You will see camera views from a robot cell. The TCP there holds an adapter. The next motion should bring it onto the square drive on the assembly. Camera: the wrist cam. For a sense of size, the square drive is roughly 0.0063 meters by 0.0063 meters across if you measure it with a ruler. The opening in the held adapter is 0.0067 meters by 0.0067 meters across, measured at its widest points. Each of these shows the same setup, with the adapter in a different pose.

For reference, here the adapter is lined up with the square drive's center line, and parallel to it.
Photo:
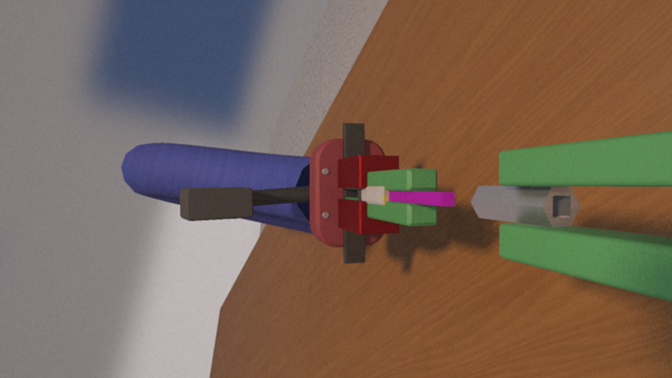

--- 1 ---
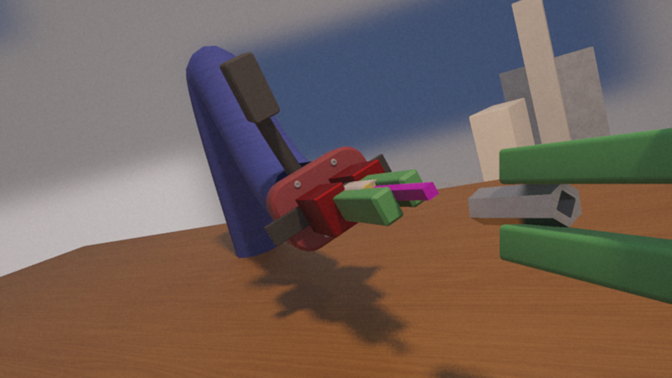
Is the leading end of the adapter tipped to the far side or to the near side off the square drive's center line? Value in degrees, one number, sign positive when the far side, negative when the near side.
-4
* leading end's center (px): (481, 206)
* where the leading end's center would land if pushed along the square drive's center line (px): (442, 205)
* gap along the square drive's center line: 26.9 mm

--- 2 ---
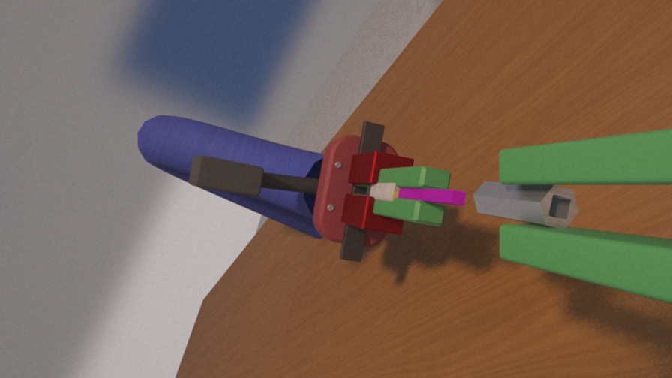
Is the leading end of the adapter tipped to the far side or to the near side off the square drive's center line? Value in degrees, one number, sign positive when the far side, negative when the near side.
+2
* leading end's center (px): (488, 199)
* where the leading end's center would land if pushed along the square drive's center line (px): (451, 196)
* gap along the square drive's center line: 27.4 mm

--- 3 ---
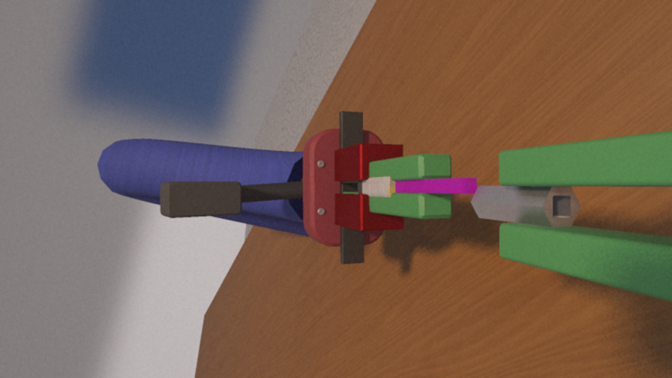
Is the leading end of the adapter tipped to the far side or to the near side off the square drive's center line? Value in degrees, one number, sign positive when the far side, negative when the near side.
+2
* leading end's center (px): (486, 201)
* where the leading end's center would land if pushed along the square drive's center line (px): (479, 201)
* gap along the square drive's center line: 3.9 mm

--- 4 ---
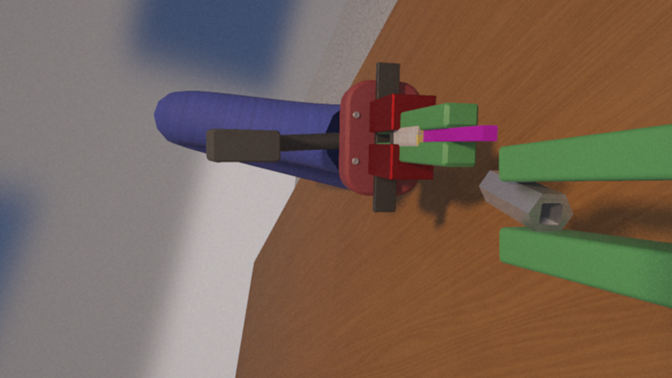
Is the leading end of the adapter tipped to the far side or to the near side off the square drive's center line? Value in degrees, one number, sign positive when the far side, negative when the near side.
+7
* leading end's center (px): (496, 186)
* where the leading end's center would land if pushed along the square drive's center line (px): (485, 184)
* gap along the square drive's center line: 7.6 mm

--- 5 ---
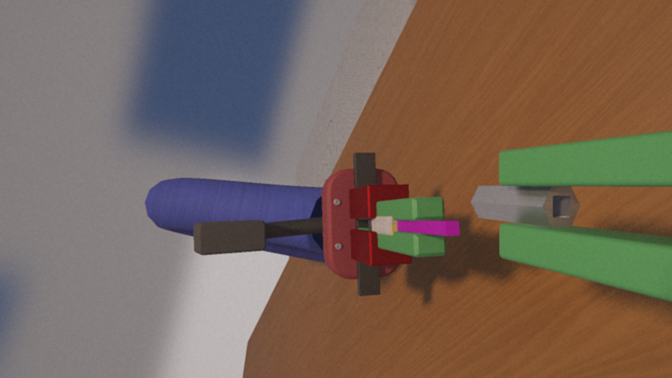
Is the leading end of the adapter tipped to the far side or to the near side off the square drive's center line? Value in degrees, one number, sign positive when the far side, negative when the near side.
-4
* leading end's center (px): (486, 201)
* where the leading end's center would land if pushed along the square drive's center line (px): (457, 203)
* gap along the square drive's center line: 22.4 mm

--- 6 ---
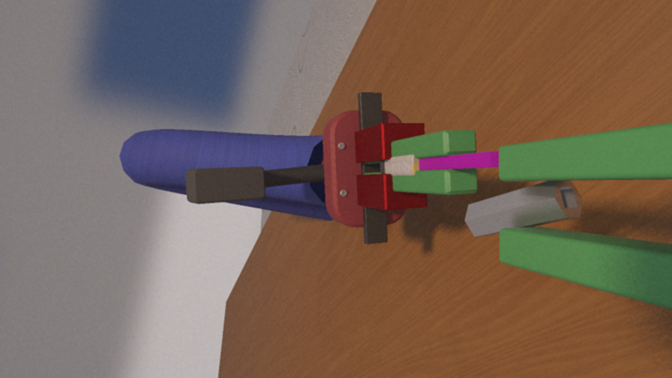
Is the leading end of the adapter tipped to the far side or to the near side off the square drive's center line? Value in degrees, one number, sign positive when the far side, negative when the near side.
-13
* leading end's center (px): (477, 220)
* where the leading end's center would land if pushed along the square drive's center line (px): (473, 219)
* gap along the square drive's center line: 2.5 mm
